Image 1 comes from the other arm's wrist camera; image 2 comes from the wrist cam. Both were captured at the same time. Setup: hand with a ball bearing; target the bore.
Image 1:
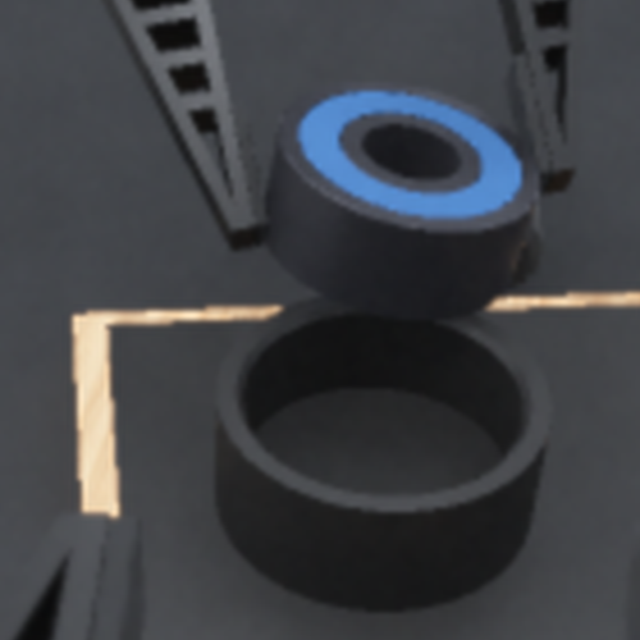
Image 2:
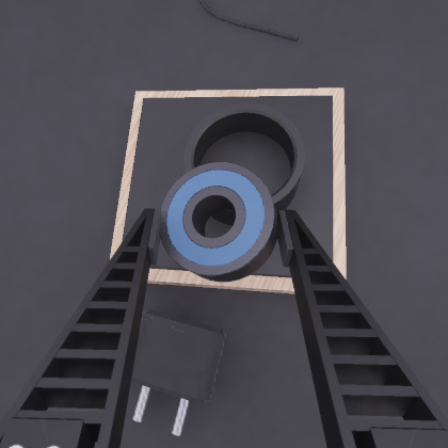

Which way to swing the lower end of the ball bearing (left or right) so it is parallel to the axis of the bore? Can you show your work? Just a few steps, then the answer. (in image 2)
Lower end at [224, 228]
10 mm back along its center line: [218, 222]
If it were straight, that would be at [222, 221]
The difference has a component of 3.8 px left
At about 2.54 px/mm, that's 3.8 / 2.54 = 1.5 mm
Its rear end leans asin(1.5 / 10) = 9° that way, so its lower end points right
Answer: Left

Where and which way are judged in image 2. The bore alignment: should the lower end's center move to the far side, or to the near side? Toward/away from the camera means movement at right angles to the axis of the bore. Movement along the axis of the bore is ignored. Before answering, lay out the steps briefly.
Image 2: lower end at [224, 228], bore at [242, 155]
Image 1: lower end at [387, 241], bore at [384, 394]
Let g be the gap along the axis, d the offset away from image 2's camera, and s the offset to the right in image 2
s ≈ -12.3 mm
In image 2 it looks -29.5 mm out along the axis: 0.46 g + 0.88 d + 0.07 s = -29.5
In image 1 it looks 26.1 mm out along the axis: 0.77 g - 0.59 d - 0.25 s = 26.1
Solving: g = 3.5 mm, d = -34.4 mm
Answer: Far side

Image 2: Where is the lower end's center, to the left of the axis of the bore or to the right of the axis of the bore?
Left
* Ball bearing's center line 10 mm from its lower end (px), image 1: [400, 192]
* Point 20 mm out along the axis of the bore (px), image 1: [394, 293]
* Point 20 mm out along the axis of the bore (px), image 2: [241, 131]
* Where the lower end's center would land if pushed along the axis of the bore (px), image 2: [224, 231]
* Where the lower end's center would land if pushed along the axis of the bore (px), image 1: [386, 258]
